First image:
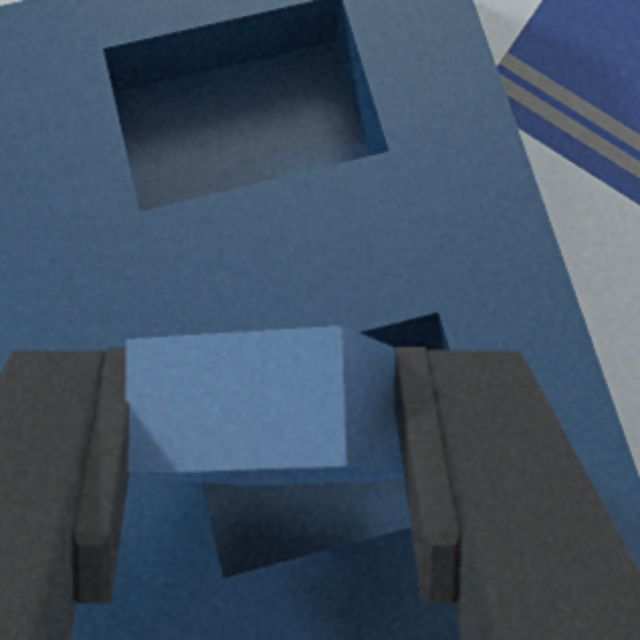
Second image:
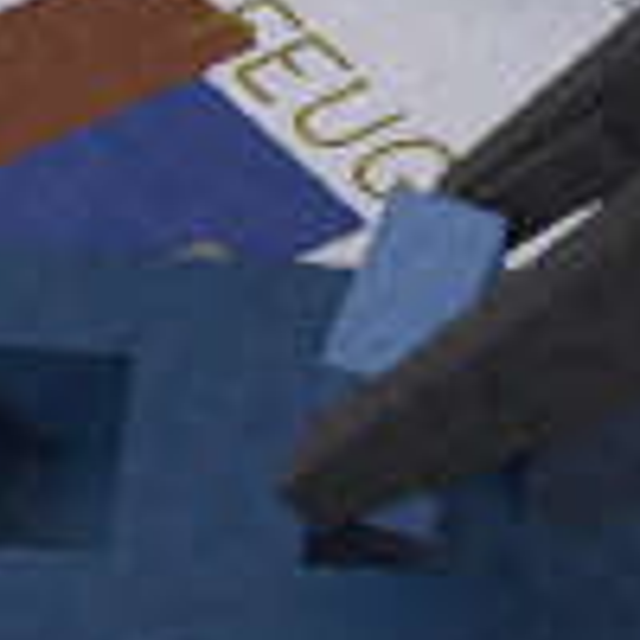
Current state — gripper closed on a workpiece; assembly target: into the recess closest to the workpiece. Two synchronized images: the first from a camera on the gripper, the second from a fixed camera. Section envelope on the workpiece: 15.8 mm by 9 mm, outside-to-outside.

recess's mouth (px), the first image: (334,440)
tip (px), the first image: (333,423)
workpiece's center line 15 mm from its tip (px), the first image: (274,410)
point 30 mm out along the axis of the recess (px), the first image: (358,354)
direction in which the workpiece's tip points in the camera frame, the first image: [0.32, 0.34, 0.88]
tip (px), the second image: (411,438)
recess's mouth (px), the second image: (419,470)
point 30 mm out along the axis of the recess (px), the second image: (424,169)
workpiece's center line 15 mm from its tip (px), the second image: (413,346)
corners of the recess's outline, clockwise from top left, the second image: (327,365), (535,377), (515,579), (301,565)
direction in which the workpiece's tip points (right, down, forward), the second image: [0.07, 0.44, 0.89]
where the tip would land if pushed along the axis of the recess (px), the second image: (410,470)
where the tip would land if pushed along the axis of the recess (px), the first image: (331,431)

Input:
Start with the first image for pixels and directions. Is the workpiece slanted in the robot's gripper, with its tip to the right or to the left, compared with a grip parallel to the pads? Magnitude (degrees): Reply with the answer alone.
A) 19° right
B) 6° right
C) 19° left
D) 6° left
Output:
A

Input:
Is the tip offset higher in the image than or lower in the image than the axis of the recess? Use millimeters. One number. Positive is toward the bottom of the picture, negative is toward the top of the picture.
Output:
-0.7

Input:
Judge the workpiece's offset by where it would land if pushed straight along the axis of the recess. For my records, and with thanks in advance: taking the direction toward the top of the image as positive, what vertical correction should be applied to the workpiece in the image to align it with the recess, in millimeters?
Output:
-0.7 mm

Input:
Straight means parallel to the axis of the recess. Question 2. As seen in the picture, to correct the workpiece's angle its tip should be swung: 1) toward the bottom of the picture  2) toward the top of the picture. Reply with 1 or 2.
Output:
1

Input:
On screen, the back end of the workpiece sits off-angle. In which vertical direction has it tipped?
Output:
Down

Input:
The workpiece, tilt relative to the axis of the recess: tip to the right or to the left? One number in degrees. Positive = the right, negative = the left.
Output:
20

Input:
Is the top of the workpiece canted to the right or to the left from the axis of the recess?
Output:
left

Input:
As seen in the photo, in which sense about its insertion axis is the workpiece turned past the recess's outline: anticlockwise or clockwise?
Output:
clockwise

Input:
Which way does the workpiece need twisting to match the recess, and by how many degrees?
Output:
Counterclockwise, 14°
